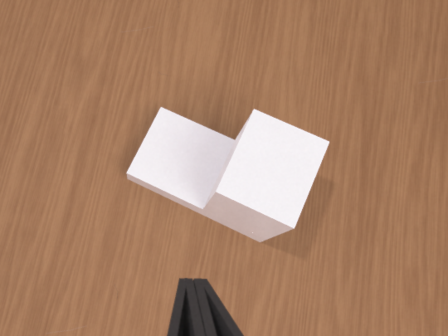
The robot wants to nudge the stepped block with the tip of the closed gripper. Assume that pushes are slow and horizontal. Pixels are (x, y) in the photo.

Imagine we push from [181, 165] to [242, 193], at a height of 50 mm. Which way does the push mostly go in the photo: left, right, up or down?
right

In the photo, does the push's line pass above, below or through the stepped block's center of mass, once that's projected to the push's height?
Below it

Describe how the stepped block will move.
It slides, and turns counterclockwise by about 30° (seen from above).
